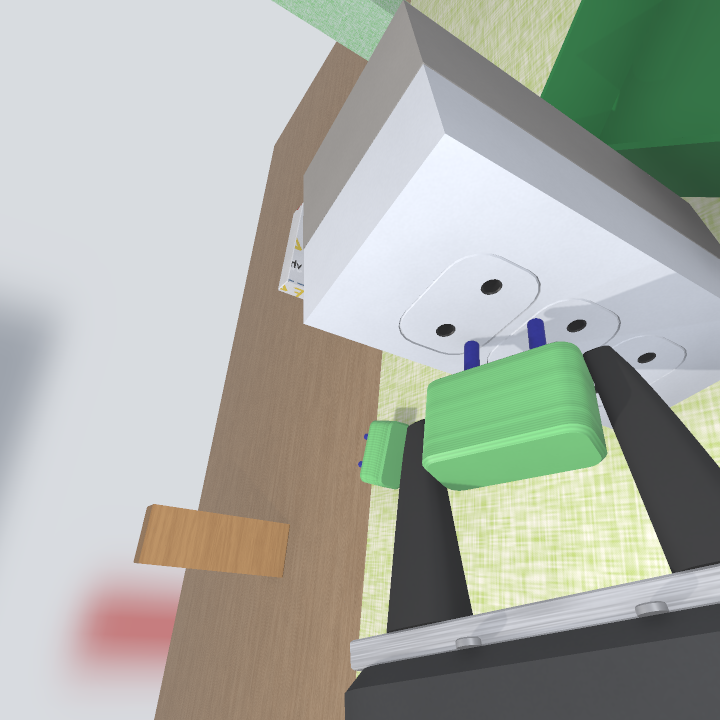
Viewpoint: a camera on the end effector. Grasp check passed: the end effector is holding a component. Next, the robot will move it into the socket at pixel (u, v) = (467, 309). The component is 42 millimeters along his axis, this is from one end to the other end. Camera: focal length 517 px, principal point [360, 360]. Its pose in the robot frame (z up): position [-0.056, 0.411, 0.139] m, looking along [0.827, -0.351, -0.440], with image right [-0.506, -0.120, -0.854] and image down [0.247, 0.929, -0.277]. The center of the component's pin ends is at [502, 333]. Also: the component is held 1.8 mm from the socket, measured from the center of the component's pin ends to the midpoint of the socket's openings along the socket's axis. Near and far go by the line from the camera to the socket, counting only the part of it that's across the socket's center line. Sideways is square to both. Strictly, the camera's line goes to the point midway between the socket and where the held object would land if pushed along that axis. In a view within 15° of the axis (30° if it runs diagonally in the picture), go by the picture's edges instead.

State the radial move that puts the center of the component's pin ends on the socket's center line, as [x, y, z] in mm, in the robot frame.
[-1.6, -0.6, 14.0]
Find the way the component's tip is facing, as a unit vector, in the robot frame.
[0.28, -0.94, -0.19]
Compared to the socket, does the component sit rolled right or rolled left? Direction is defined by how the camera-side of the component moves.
right
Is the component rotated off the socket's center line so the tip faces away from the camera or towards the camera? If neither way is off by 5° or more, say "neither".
away
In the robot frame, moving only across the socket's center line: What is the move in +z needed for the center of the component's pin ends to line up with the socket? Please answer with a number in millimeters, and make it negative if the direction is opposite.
14.0
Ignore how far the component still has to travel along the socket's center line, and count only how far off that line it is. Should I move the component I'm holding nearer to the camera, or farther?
I should move it nearer.
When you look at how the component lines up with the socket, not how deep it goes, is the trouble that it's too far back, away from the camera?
Yes
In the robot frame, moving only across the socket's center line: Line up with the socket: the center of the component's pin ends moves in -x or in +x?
-x
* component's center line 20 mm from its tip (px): [505, 389]
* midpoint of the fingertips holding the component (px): [503, 393]
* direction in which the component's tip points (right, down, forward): [0.14, -0.75, 0.64]
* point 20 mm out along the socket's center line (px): [482, 368]
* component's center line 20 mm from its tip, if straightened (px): [520, 392]
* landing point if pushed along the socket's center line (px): [501, 329]
